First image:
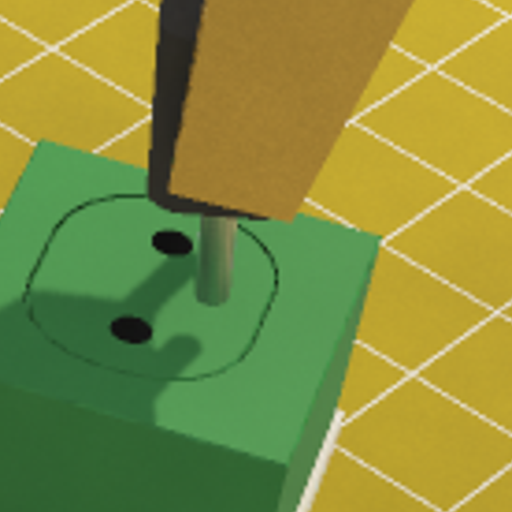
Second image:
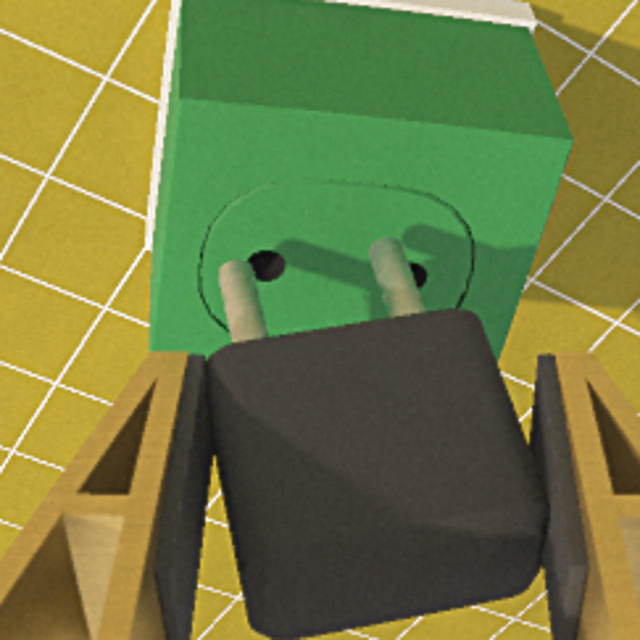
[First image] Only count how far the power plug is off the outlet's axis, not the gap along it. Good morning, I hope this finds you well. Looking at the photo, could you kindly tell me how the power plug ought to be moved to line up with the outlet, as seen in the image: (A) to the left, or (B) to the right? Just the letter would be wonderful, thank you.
A

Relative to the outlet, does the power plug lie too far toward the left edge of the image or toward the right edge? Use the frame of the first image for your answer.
It lies too far toward the right edge.

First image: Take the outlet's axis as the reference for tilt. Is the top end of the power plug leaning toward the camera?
Yes

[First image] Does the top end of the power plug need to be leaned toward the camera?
No

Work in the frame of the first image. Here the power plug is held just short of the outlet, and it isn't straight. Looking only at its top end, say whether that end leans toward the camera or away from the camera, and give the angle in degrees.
Toward the camera, 8°

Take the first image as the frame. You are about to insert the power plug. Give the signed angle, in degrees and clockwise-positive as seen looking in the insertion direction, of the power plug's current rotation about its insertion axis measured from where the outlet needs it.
-11°

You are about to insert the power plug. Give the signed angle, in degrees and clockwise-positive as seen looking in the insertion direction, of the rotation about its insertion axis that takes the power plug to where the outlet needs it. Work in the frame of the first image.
+11°

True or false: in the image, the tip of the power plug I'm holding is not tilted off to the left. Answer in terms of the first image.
True

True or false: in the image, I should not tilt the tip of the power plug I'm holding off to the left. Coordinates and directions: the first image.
False

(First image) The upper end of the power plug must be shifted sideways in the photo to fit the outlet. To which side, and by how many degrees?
Right, 6°

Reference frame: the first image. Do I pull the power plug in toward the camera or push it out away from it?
Pull it in toward the camera, 4 mm.
